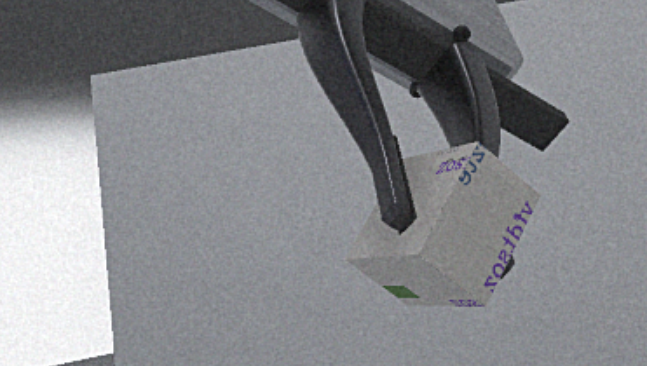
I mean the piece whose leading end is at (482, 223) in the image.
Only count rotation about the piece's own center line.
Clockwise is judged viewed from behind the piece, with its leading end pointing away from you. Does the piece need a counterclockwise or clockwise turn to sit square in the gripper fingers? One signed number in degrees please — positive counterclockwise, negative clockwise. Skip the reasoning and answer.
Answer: -11

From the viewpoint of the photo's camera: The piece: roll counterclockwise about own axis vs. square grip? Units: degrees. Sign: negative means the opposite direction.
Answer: -11
